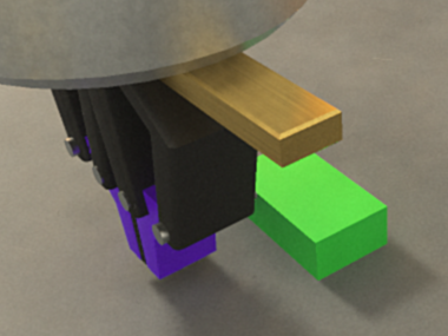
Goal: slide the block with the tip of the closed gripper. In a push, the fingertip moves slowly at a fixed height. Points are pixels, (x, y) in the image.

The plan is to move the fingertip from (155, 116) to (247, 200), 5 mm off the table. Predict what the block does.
It slides, and turns counterclockwise by about 10° (seen from above).
